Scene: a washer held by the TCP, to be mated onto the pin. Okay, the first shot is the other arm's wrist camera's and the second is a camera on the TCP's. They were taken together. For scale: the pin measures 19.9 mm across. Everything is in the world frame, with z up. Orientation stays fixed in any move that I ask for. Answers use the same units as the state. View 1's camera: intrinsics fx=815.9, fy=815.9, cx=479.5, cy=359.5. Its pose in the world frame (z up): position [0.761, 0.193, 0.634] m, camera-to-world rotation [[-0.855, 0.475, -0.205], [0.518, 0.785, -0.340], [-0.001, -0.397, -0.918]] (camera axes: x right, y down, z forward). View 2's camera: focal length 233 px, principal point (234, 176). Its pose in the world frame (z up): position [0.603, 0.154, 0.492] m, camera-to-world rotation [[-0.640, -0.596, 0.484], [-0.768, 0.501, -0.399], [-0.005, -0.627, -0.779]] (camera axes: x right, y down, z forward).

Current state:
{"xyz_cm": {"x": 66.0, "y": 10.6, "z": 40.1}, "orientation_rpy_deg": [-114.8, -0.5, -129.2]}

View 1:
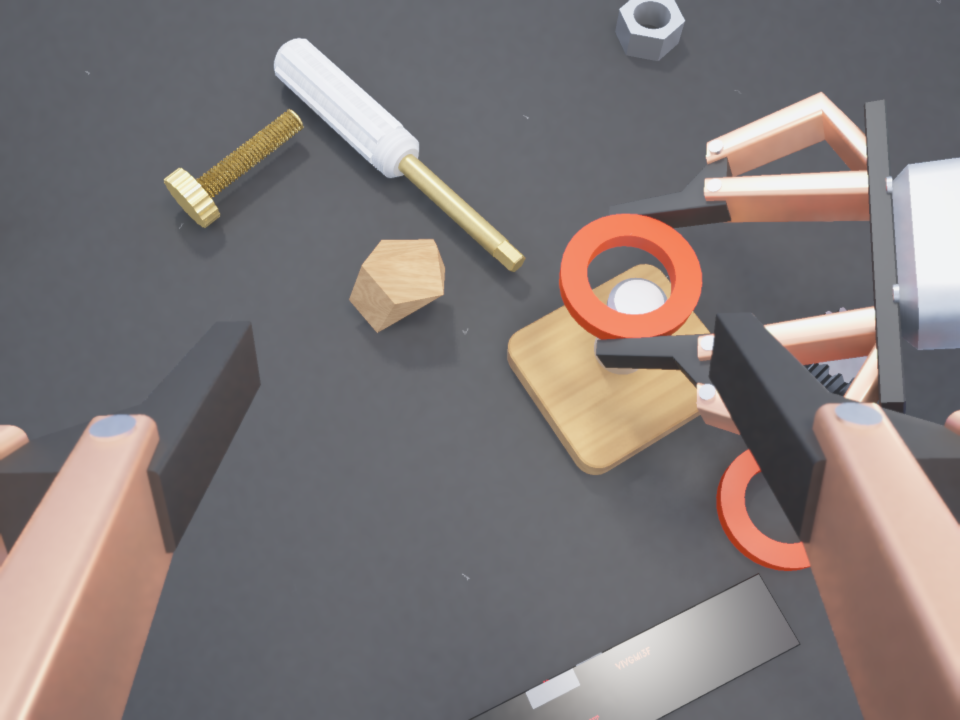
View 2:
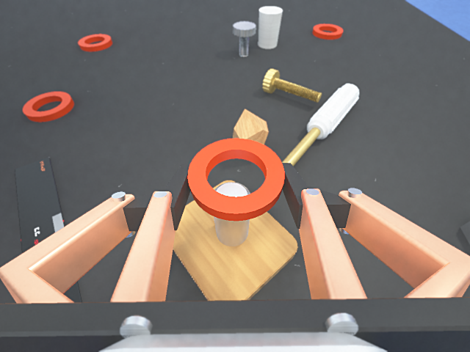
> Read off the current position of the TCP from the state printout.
{"x": 66.0, "y": 10.6, "z": 40.1}
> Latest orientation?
[-114.8, -0.5, -129.2]
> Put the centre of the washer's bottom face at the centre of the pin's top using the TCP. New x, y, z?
{"x": 65.8, "y": 11.1, "z": 39.5}
